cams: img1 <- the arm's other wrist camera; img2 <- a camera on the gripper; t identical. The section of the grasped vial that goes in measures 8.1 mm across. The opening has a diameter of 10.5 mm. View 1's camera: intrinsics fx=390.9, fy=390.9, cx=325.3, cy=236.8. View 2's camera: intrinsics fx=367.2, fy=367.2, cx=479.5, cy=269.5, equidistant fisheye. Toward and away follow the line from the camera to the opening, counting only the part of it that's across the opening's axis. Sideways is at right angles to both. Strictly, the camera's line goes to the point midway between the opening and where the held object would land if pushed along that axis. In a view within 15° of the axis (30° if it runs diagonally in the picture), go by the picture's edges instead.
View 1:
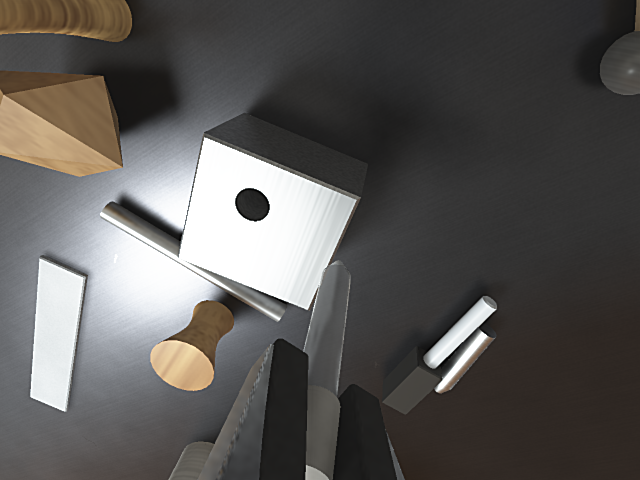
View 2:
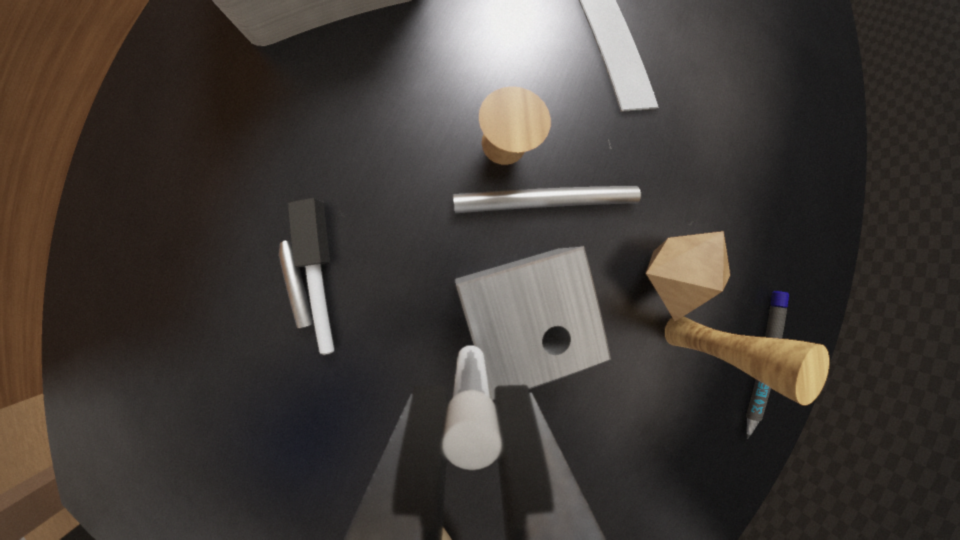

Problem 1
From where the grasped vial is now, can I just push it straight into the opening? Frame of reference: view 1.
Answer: No. Swing the grasped vial's tail end 2 deg left, pivoting on its tip. Shift the grasped vial 30 mm left and 3 mm towards the camera. Then guide it straight in.
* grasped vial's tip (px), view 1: [338, 263]
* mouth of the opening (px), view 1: [252, 205]
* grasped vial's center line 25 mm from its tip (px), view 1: [328, 319]
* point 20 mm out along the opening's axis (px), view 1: [225, 236]
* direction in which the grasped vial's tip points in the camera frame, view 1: [0.12, -0.47, 0.87]
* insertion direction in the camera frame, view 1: [0.16, -0.45, 0.88]
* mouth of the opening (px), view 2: [556, 340]
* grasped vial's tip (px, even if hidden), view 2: [470, 352]
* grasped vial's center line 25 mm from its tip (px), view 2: [471, 376]
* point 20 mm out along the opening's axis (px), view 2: [574, 355]
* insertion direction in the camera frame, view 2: [-0.07, -0.03, 1.00]
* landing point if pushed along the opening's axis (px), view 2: [470, 350]
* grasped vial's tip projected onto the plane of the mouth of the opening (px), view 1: [339, 259]
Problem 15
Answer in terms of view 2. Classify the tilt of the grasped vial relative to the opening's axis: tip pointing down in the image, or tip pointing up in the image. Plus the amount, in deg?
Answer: 0 deg
